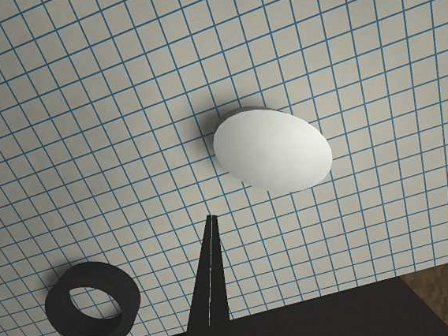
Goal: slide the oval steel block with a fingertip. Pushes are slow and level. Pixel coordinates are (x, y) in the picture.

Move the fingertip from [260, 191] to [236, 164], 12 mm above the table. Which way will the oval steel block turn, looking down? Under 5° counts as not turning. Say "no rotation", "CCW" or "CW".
CW
